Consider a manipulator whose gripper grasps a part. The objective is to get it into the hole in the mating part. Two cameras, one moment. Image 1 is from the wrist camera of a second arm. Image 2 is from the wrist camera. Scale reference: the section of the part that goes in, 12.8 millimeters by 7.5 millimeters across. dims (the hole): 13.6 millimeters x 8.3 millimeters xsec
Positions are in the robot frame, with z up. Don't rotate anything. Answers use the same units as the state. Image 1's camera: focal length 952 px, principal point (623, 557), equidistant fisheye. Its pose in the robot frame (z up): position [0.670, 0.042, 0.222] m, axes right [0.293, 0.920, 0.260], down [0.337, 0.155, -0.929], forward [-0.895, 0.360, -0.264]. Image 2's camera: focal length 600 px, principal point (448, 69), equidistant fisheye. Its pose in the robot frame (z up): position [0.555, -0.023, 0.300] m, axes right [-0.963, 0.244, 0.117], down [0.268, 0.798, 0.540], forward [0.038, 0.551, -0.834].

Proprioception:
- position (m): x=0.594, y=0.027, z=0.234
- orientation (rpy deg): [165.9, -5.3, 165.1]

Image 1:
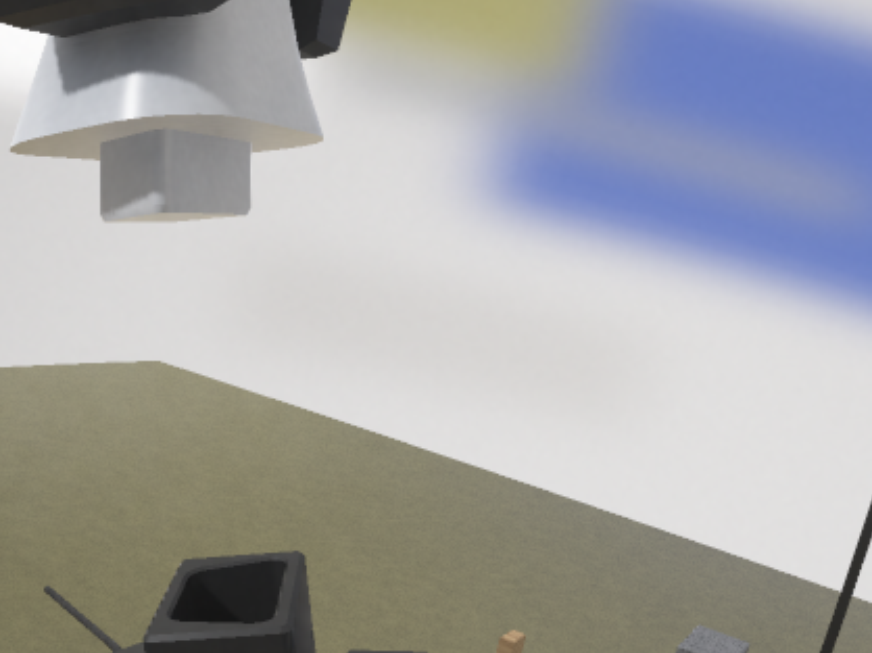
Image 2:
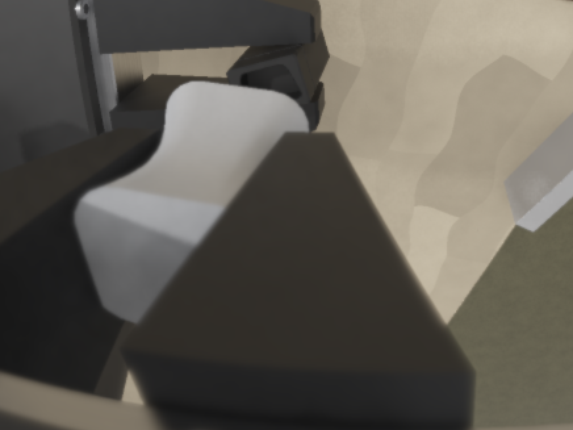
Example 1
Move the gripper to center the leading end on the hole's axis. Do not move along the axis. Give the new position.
x=0.598, y=0.029, z=0.235
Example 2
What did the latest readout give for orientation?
[165.9, -5.3, 165.1]
